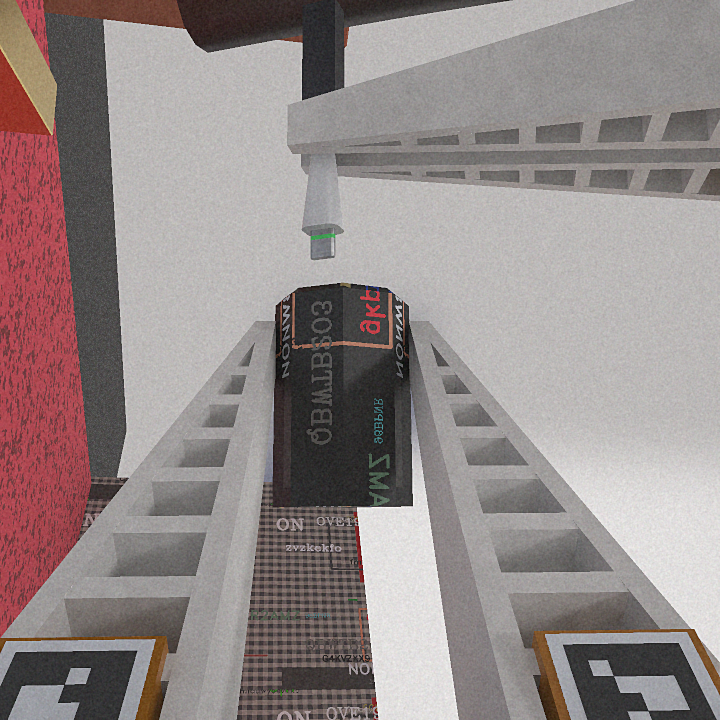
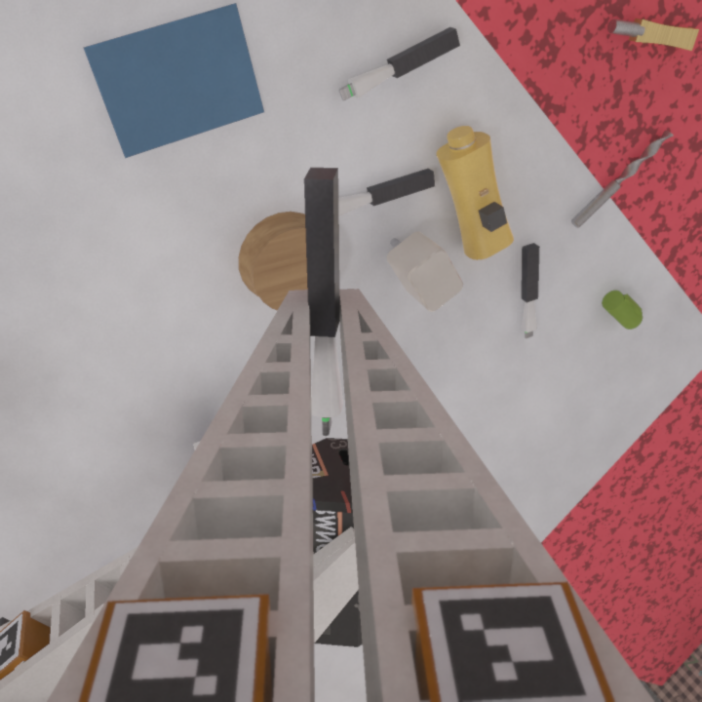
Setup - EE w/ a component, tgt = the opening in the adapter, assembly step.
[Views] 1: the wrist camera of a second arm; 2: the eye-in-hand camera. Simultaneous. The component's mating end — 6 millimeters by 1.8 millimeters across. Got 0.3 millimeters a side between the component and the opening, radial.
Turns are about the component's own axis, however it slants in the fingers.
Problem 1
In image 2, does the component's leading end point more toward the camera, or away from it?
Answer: away
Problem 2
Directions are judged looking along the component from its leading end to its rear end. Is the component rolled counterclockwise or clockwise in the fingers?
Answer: counterclockwise
